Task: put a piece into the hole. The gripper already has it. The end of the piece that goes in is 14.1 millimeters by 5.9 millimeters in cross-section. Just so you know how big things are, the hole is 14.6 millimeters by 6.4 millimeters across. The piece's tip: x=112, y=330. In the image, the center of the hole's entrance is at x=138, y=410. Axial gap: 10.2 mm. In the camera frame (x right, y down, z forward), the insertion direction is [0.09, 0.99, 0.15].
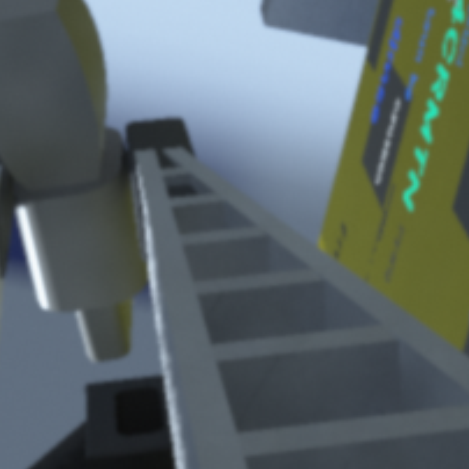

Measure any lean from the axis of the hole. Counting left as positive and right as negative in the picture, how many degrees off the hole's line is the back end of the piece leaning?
7.3°

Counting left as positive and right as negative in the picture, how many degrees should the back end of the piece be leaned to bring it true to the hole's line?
-7.3°

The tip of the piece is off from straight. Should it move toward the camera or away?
toward

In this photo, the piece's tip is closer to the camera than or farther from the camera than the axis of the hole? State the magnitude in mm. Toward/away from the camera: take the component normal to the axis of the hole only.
4 mm farther

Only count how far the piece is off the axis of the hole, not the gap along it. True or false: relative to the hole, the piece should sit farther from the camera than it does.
False

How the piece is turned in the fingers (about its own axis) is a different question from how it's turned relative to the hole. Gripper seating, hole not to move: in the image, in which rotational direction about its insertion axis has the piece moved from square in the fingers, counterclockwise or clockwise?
Clockwise

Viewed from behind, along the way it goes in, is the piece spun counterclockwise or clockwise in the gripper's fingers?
clockwise

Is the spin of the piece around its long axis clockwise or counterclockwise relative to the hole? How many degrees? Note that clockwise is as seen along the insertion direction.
6.5 deg clockwise

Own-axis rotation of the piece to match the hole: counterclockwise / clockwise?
Counterclockwise

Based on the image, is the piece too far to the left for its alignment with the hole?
Yes

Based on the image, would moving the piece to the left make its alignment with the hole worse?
Yes

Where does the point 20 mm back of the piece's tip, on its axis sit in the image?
x=80, y=208

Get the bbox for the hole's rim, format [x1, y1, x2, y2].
[114, 387, 163, 435]

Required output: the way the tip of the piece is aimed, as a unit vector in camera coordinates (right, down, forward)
[0.19, 0.90, 0.39]

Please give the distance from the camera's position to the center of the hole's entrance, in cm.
17.7 cm

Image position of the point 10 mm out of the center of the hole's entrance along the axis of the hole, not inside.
x=131, y=341

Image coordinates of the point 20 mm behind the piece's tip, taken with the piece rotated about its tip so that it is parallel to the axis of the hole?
x=98, y=191

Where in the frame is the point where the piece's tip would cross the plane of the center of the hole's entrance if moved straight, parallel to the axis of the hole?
x=119, y=399

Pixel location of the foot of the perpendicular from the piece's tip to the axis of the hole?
x=131, y=339
